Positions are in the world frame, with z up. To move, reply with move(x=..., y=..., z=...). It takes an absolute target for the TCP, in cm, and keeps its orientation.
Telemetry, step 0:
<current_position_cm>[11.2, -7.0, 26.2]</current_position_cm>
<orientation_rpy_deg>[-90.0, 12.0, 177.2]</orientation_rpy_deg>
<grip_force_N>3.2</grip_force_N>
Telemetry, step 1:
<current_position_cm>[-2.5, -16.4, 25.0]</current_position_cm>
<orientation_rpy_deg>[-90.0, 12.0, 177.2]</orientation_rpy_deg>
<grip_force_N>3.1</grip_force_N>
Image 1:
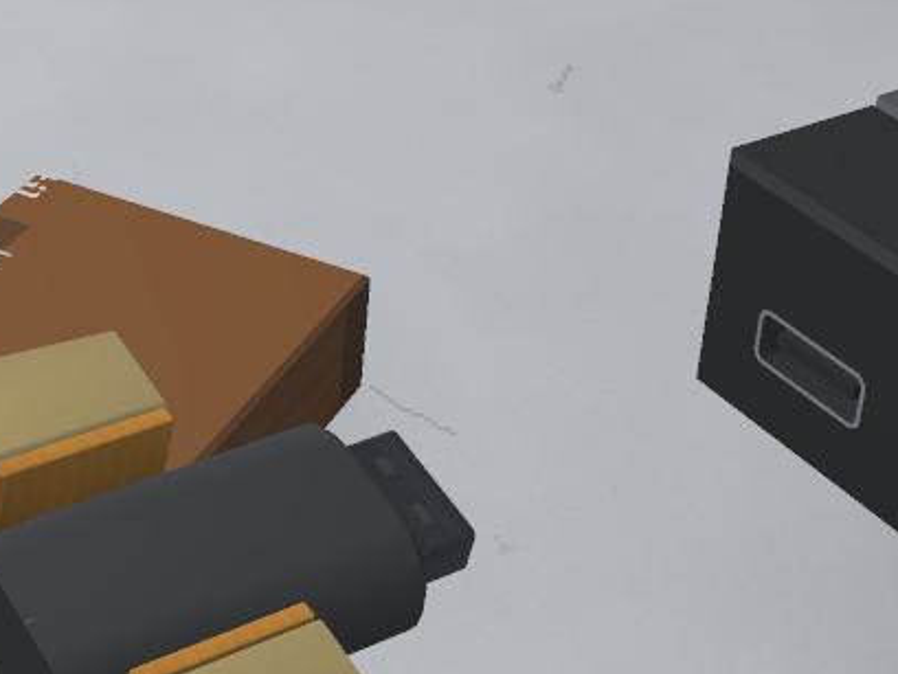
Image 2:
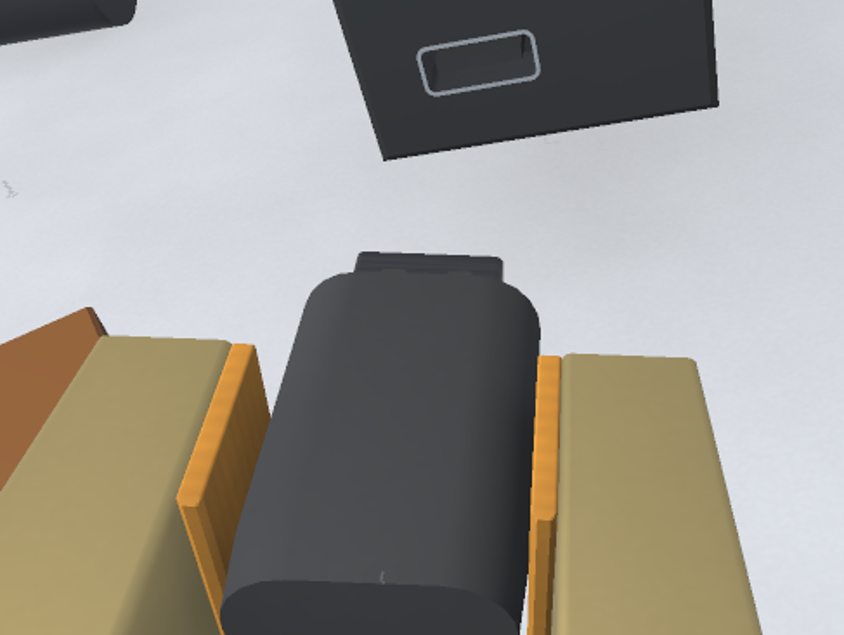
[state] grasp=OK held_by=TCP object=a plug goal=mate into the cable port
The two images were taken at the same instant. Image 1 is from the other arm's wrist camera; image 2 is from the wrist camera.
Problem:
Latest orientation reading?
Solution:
[-90.0, 12.0, 177.2]
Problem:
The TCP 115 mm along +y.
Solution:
move(x=-2.5, y=-4.9, z=25.0)
